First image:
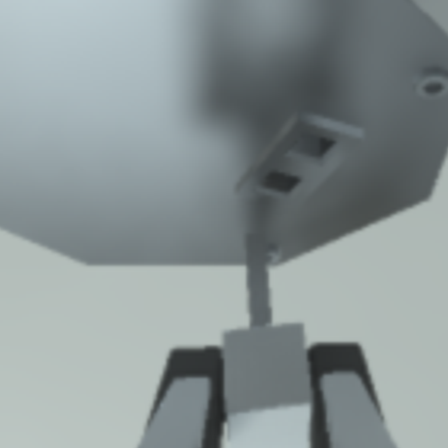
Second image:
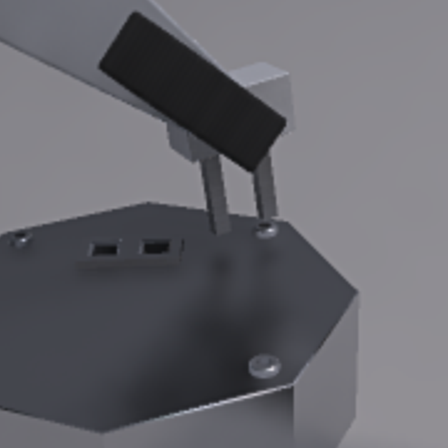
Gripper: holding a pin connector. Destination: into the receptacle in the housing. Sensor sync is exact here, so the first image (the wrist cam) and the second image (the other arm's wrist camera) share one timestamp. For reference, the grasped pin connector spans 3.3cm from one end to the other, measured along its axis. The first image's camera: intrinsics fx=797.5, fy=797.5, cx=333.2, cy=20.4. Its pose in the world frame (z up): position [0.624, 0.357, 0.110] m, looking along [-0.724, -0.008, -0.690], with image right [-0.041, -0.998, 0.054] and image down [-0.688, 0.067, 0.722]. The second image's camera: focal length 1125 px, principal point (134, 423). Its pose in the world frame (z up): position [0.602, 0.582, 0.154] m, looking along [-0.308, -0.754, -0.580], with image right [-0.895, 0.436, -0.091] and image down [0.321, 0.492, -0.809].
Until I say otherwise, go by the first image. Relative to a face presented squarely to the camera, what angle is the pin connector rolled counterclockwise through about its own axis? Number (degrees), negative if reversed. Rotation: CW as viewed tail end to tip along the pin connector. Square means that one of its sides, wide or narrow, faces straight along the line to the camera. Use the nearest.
-1.7

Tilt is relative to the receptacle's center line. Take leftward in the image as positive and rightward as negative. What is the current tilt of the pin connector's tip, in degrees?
4.7°

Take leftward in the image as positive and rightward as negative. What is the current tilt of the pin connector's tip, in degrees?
4.7°

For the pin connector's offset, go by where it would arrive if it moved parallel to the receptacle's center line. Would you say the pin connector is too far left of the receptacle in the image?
Yes

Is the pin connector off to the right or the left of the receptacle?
It's off to the left.

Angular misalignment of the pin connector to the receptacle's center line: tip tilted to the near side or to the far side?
Far side

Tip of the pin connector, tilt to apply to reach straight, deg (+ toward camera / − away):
4.1°

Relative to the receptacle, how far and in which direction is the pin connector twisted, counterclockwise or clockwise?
It's twisted 25.6° counterclockwise.

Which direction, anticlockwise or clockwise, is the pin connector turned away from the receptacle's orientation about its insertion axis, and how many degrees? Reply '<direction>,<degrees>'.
anticlockwise,25.6

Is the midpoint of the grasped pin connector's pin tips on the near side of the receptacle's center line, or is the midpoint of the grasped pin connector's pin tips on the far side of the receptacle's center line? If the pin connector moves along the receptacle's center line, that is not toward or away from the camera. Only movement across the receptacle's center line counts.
Far side

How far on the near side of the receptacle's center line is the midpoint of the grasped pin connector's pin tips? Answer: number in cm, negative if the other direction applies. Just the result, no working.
-2.60
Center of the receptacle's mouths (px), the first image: (297, 168)
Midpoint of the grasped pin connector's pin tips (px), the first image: (255, 256)
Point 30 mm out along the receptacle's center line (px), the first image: (301, 346)
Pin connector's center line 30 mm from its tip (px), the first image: (267, 420)
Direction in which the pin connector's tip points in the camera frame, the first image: [-0.14, -0.67, 0.73]
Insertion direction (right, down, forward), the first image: [-0.05, -0.72, 0.69]
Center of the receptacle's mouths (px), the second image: (129, 247)
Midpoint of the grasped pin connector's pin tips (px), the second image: (244, 223)
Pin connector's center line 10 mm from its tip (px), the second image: (238, 183)
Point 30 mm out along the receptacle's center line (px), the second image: (117, 122)
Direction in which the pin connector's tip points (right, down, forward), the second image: [0.19, 0.83, 0.53]
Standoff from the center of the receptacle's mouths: 0.25 cm
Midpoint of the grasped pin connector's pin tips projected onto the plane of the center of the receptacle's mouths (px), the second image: (244, 233)
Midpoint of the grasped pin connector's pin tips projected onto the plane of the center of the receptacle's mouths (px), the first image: (255, 244)

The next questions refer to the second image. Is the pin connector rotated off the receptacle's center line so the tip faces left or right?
Right

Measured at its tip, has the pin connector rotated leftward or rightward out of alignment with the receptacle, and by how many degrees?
Rightward, 5.5°

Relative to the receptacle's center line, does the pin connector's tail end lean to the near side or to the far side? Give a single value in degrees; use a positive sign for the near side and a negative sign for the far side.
-3.0

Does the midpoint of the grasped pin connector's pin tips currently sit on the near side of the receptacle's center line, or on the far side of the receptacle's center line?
Far side

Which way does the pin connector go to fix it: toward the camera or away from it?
Toward the camera, 2.3 mm.
